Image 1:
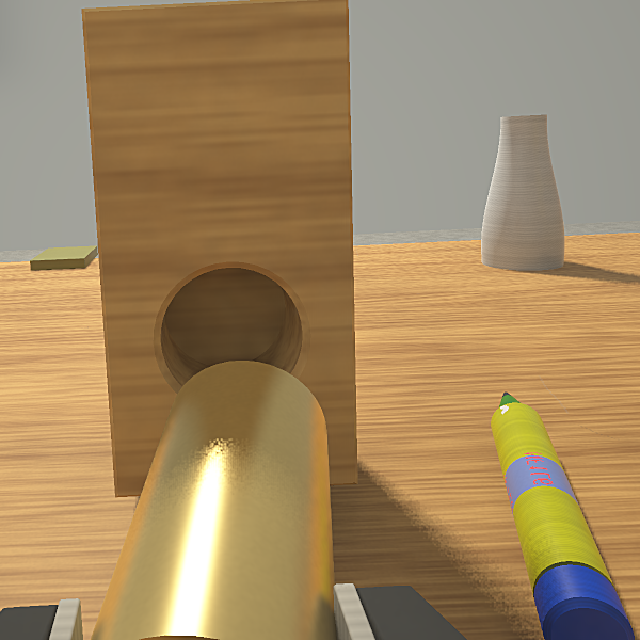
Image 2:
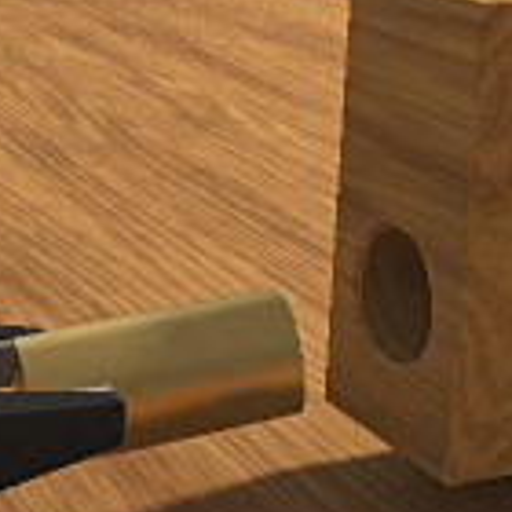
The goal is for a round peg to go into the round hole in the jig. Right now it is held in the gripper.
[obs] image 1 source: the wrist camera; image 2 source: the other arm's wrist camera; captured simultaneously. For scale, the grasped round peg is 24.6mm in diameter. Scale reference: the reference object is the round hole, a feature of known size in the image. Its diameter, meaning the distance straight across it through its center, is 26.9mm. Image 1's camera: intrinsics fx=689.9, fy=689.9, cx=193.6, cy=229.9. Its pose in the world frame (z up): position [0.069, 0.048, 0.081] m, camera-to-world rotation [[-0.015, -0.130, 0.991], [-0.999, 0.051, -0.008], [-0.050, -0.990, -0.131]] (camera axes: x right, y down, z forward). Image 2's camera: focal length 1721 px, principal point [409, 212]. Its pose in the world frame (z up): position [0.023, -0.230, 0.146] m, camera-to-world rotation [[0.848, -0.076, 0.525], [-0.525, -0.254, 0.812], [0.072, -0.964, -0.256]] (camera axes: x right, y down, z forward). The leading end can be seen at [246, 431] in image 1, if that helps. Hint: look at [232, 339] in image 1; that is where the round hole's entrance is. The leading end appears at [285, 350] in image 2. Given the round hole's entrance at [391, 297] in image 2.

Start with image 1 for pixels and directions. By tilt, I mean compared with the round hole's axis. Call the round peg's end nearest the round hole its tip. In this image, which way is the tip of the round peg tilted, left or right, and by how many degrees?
Right, 12 degrees

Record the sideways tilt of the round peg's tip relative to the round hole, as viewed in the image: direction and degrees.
Right, 12°

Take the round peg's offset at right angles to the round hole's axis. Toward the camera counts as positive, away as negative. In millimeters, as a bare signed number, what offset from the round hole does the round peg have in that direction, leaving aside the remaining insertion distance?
-8

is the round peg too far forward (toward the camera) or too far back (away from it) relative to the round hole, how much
too far back, 8 mm

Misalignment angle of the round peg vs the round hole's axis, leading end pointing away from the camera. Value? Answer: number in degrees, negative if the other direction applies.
-7

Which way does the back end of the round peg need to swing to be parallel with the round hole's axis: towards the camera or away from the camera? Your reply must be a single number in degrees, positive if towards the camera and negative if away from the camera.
+7
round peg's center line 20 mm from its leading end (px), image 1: [233, 519]
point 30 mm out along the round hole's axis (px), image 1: [246, 399]
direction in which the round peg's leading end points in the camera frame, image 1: [0.15, -0.29, 0.95]
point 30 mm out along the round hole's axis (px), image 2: [253, 313]
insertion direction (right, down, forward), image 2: [0.85, -0.08, 0.52]
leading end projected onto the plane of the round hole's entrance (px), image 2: [389, 336]
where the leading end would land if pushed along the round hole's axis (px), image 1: [235, 380]

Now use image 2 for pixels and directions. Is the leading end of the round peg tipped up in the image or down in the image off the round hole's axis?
up
